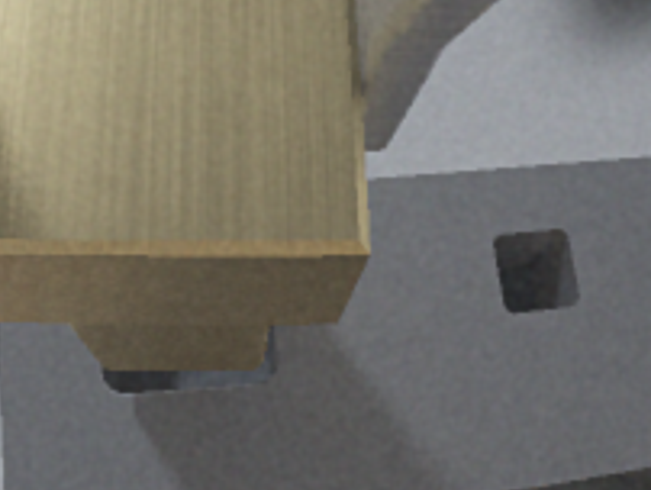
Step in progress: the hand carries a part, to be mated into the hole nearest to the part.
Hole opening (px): (183, 303)
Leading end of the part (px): (180, 289)
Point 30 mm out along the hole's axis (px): (173, 257)
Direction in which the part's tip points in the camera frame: [0.00, 0.35, 0.94]
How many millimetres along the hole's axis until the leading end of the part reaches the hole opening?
Unclear from nearly end-on: probably 0 to 14 mm. A side view would help.
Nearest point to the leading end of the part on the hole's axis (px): (181, 290)
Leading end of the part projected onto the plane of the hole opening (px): (183, 302)
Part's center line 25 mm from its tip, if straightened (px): (171, 247)
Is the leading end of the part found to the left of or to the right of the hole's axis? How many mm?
0.0 mm
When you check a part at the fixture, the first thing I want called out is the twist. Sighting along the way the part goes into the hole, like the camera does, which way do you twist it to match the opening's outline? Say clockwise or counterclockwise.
counterclockwise
